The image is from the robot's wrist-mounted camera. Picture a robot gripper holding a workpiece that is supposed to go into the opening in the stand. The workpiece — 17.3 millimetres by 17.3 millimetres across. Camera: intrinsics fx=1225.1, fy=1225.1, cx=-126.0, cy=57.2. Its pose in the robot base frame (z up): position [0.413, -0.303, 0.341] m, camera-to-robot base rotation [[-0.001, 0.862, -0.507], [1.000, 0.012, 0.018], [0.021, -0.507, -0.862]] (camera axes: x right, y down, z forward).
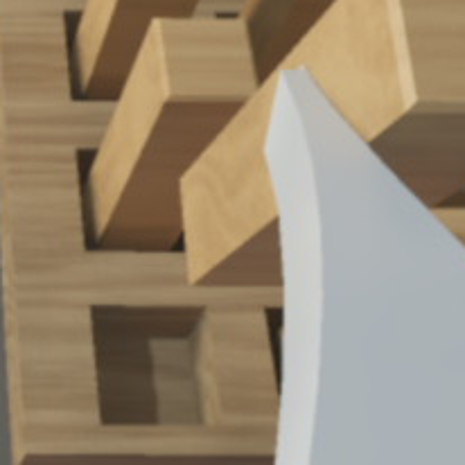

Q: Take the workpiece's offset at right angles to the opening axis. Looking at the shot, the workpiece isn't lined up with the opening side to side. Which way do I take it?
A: Right

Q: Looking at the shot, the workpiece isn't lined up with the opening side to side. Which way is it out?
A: Left

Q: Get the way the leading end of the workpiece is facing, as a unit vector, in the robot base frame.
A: [-0.14, 0.00, -0.99]

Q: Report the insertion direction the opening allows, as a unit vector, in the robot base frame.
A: [0.00, 0.00, -1.00]

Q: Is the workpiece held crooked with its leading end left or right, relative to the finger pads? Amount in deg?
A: Right, 0.6 degrees

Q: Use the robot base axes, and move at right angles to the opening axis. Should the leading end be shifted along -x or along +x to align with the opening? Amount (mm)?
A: +x, 0.8 mm

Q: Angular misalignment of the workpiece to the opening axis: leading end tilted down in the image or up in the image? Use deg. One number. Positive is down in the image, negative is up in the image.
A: -8.0

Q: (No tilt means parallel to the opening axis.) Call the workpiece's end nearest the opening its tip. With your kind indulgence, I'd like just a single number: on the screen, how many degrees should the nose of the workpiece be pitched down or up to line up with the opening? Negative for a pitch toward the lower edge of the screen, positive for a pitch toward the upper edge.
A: -8.0°

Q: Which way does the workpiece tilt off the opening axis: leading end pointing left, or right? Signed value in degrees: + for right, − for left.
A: 0.0

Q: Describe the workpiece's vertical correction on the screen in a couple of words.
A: Move it down

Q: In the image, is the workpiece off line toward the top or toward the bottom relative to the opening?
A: Toward the top

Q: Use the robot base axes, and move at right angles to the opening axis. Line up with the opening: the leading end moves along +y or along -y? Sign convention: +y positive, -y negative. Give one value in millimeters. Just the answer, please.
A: 1.9
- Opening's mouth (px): (155, 364)
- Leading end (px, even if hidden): (237, 234)
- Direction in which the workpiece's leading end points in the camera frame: [-0.02, 0.38, 0.92]
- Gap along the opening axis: 68.7 mm
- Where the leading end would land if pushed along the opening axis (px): (145, 360)
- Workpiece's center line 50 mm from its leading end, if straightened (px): (348, 80)
